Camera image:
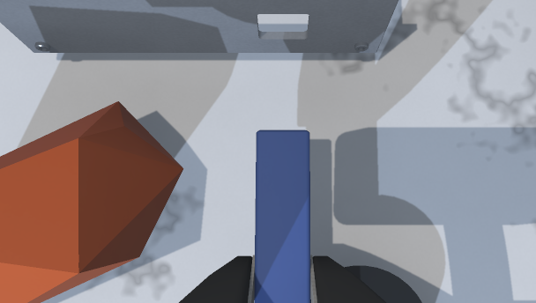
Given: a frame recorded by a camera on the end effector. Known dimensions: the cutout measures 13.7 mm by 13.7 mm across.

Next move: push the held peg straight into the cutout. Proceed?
Yes. It's lined up and straight, so slide it straight in.
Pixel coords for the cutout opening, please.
(283, 27)
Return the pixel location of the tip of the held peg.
(283, 136)
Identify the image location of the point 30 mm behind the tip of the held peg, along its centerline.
(282, 252)
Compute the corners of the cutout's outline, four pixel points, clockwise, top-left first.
(256, 13), (309, 13), (307, 39), (258, 39)
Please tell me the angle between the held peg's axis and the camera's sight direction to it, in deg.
73.9 degrees
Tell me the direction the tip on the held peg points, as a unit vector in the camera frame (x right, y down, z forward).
[0.00, -0.99, 0.15]
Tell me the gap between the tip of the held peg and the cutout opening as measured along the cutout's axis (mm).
30.4 mm
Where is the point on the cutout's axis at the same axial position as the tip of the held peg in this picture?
(283, 136)
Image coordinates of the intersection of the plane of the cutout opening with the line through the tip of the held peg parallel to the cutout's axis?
(283, 27)
